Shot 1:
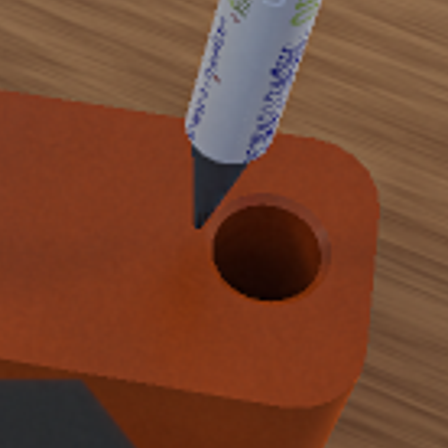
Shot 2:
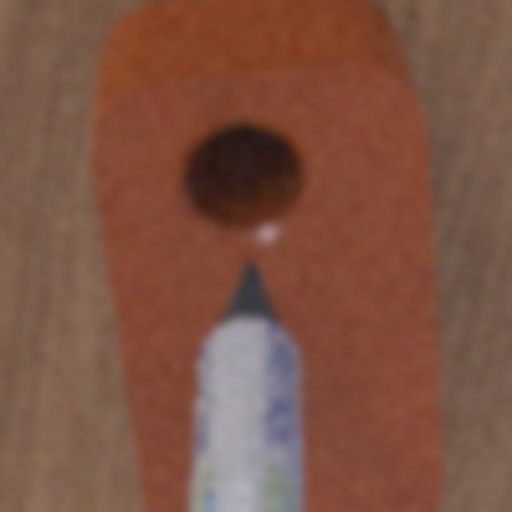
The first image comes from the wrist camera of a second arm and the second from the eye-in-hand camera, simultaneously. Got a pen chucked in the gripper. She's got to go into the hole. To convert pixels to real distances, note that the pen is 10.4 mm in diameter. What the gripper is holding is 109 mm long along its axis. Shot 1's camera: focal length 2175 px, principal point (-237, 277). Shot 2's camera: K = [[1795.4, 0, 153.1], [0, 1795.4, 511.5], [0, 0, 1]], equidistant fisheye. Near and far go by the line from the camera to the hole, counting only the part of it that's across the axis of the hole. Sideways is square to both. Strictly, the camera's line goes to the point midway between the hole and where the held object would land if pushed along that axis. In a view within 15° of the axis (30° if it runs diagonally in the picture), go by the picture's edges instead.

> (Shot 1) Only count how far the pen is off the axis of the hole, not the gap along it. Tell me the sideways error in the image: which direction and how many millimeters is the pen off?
Left, 9.3 mm

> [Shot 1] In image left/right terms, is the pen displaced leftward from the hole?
Yes

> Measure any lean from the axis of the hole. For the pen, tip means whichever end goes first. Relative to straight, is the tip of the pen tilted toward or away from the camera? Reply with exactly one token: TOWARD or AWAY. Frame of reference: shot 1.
TOWARD

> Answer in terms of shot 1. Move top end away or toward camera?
toward
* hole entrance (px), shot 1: (267, 248)
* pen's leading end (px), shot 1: (198, 225)
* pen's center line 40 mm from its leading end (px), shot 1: (256, 43)
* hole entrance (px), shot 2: (245, 182)
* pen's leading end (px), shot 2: (251, 263)
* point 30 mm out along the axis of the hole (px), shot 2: (257, 308)
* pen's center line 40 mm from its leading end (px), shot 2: (248, 448)
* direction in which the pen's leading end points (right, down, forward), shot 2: [0.05, -0.57, 0.82]
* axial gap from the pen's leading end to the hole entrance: 2.5 mm
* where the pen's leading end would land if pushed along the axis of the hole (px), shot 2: (250, 253)
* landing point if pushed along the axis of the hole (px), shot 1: (195, 234)
